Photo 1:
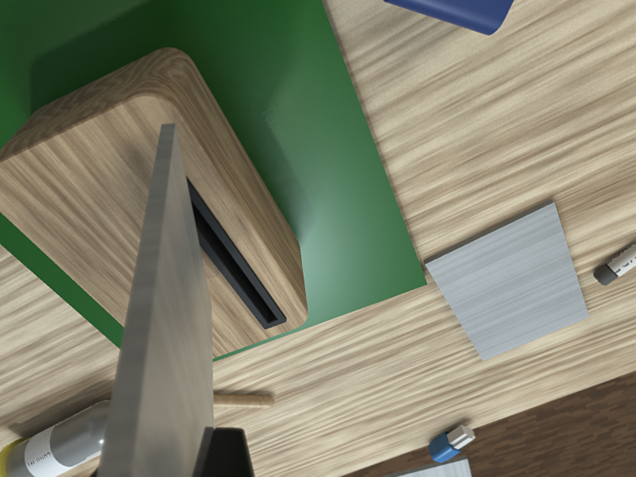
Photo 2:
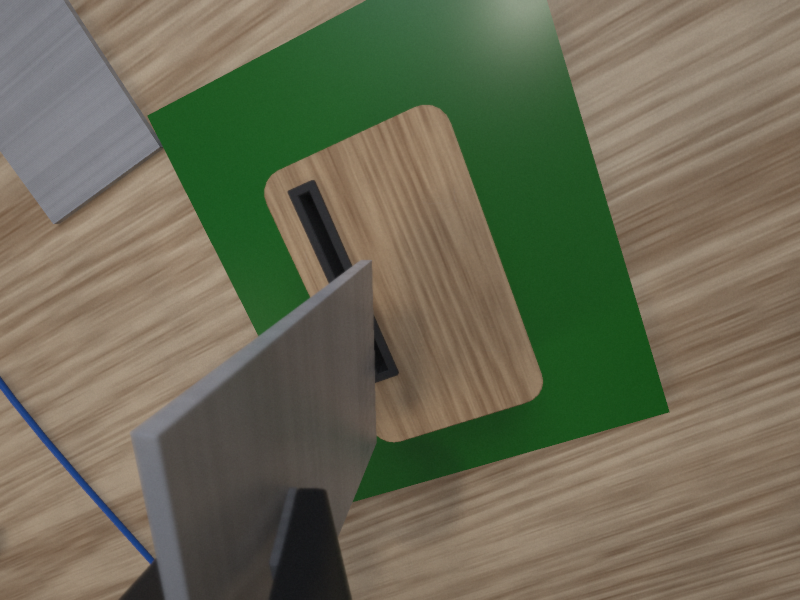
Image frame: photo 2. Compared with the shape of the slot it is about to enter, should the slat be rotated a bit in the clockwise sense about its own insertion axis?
No
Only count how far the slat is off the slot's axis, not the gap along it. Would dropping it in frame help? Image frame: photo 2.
No
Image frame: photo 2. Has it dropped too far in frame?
Yes
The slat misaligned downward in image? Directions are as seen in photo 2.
Yes
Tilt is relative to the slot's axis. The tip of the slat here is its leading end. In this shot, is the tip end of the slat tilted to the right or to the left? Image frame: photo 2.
It's tilted to the right.
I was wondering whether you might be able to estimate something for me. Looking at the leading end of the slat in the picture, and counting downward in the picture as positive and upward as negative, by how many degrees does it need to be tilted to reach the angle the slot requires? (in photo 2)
+2°
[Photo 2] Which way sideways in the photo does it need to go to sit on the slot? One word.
left
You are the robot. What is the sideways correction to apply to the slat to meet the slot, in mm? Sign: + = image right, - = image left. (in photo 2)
-9 mm
